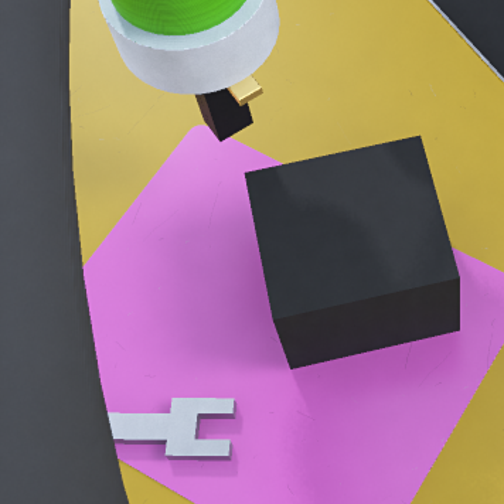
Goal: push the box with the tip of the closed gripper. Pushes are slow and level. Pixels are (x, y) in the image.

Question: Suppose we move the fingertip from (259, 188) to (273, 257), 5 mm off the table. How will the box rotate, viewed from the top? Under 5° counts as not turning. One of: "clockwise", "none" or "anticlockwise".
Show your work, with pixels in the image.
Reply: In the image, it goes mostly down.
The center of mass is at (354, 253). Projected to the push's height, it's at (359, 277).
The push's line passes left of the center of mass.
Pushing down, left of the center of mass, turns it counterclockwise.
Answer: anticlockwise
